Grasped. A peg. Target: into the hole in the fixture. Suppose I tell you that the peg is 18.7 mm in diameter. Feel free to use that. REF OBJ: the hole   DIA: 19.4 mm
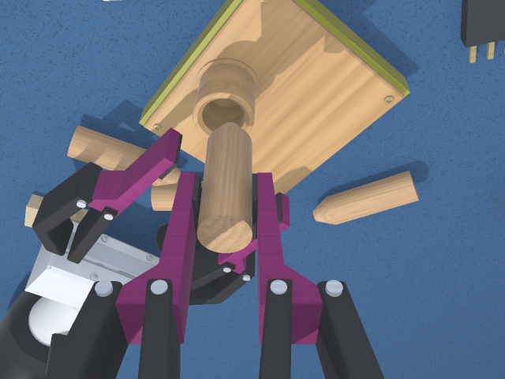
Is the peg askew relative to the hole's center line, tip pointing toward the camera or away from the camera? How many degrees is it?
away, 3°
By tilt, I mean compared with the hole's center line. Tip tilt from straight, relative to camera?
3° away from the camera.
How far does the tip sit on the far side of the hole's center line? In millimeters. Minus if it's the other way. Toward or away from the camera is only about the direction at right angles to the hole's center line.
0.9
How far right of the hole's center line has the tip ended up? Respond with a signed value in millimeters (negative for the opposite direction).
3.7
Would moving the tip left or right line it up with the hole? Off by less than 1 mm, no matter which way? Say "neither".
left
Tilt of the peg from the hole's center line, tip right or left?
left
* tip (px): (230, 129)
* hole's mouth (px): (223, 119)
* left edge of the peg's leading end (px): (222, 128)
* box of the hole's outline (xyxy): [201, 101, 245, 136]
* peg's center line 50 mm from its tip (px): (226, 207)
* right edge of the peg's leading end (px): (239, 130)
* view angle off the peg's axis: 34°
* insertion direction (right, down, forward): [0.04, -0.71, 0.71]
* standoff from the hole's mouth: 5.1 mm
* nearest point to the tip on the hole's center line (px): (222, 126)
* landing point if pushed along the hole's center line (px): (231, 122)
